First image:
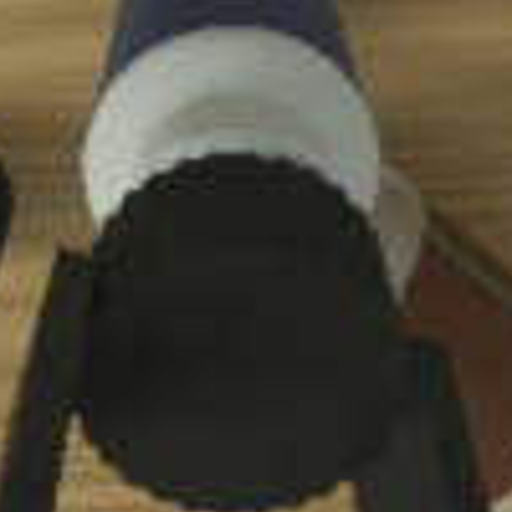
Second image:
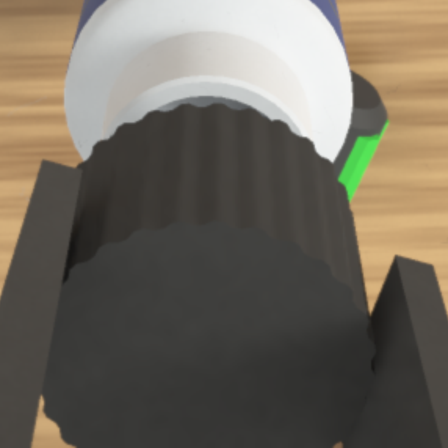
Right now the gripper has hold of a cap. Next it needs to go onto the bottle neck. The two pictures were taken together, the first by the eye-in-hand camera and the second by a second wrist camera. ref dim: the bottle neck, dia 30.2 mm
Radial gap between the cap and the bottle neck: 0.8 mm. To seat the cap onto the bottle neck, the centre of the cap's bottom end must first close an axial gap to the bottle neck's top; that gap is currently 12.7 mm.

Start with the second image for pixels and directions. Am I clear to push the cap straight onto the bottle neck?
Yes. It's lined up and straight, so slide it straight on.

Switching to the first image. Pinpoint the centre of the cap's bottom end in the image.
[236, 284]

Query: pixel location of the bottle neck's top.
[234, 233]

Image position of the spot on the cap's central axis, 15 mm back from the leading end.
[239, 352]

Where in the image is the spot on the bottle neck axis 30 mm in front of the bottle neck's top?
[240, 360]

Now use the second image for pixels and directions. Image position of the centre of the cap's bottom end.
[205, 232]

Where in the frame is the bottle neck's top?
[206, 175]

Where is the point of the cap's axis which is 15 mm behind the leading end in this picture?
[204, 315]

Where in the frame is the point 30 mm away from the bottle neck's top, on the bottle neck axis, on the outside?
[203, 333]

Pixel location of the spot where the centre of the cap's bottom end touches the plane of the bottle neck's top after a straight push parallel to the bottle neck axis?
[207, 172]

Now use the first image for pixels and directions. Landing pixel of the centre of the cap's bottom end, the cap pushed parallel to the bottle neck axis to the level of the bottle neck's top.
[234, 236]
